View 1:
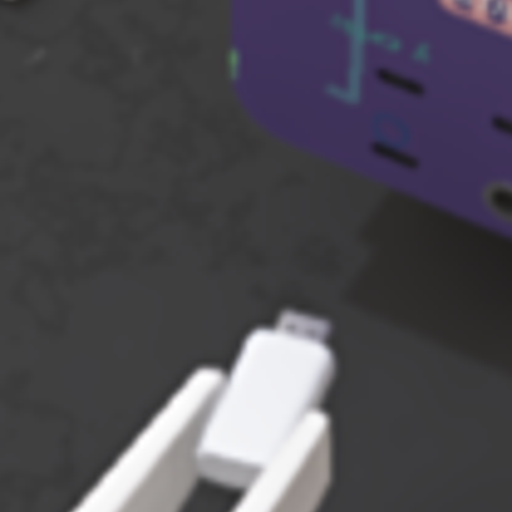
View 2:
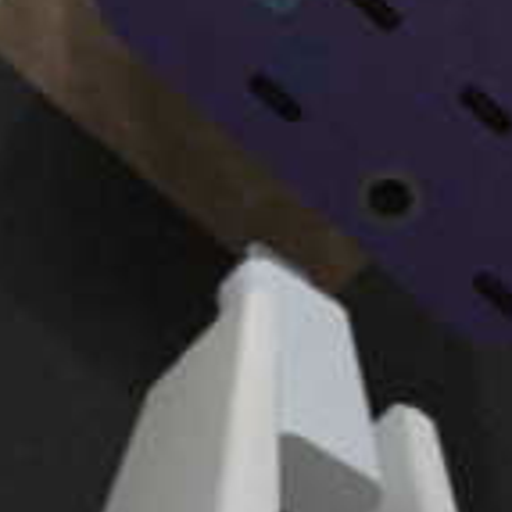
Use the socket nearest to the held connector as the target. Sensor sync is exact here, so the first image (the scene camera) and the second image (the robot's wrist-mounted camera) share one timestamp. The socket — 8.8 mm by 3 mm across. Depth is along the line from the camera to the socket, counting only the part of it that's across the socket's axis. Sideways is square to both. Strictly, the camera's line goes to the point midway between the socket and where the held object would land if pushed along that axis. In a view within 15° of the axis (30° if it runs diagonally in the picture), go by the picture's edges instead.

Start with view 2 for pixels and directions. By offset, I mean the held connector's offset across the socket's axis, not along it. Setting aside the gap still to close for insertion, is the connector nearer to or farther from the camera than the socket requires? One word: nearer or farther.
farther
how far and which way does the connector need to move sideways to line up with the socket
2 mm left
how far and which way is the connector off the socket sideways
2 mm right
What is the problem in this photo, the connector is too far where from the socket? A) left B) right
B
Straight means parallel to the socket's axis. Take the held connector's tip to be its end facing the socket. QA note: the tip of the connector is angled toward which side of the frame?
Left
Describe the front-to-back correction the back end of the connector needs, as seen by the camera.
Leaning toward the camera
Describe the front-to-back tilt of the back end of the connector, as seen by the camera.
Leaning away from the camera
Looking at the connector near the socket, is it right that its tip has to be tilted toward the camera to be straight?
No
